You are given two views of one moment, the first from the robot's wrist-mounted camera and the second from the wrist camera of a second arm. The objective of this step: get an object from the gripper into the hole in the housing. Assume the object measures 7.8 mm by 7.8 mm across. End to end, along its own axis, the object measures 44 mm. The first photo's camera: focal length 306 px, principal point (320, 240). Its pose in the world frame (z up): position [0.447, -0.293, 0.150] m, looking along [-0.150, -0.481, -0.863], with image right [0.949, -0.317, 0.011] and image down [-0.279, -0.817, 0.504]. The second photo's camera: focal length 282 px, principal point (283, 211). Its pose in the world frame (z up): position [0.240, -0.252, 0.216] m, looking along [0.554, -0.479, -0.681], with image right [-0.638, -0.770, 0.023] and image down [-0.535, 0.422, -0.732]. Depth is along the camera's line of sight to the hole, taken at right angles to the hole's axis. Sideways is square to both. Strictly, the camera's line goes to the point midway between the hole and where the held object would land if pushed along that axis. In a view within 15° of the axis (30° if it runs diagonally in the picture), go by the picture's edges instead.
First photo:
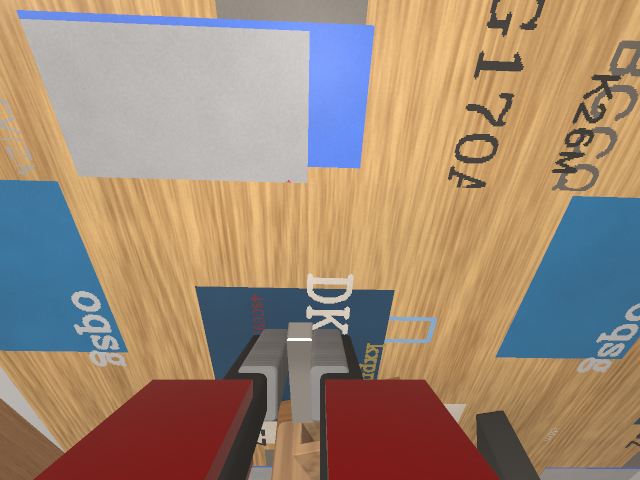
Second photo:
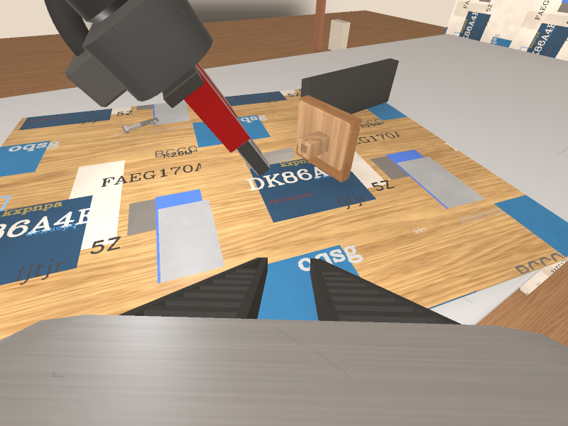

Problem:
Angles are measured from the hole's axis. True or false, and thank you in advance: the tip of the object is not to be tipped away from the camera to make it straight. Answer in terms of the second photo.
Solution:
False
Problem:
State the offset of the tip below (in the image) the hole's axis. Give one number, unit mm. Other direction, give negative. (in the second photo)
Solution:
-0.6
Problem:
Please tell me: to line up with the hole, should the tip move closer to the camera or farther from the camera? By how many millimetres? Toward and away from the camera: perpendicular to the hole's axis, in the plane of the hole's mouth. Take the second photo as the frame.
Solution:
closer, 0.9 mm
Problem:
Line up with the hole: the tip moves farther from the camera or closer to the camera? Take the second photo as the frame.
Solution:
closer
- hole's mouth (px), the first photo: (311, 430)
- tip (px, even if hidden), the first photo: (303, 413)
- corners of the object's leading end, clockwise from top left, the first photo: (295, 405), (312, 405), (312, 422), (294, 422)
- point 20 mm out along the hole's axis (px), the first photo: (293, 402)
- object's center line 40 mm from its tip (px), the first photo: (300, 338)
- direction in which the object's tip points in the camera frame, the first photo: [0.00, 0.88, 0.48]
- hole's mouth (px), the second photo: (303, 149)
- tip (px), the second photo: (293, 152)
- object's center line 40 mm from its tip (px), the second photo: (250, 162)
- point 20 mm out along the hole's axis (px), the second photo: (287, 156)
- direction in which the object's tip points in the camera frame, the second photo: [0.93, -0.25, 0.26]
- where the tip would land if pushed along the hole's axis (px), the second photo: (302, 148)
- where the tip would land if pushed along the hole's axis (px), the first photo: (313, 429)
